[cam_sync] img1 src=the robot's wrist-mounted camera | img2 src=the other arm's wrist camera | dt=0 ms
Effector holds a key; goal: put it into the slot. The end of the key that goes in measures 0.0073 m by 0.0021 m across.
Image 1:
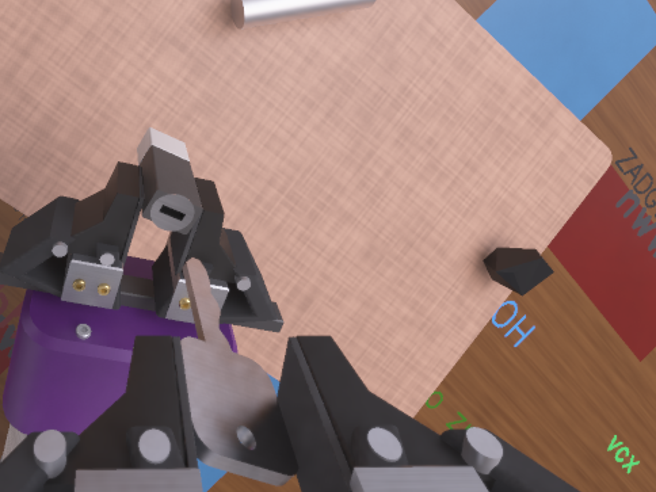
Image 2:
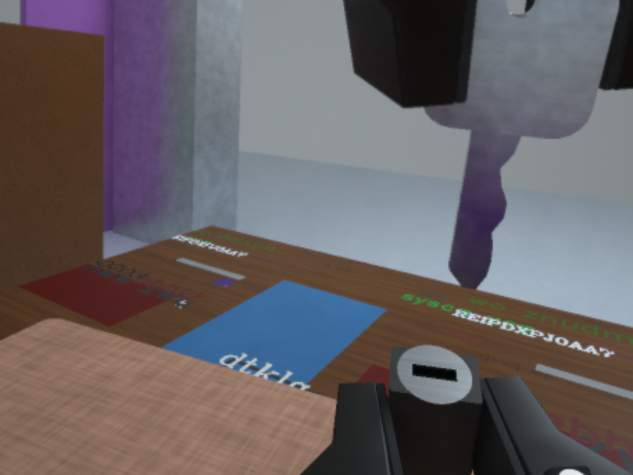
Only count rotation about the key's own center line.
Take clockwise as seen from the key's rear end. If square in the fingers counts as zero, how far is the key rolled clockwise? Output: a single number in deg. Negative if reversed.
+28

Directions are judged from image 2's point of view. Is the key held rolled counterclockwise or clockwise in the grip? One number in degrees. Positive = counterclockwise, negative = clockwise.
-28
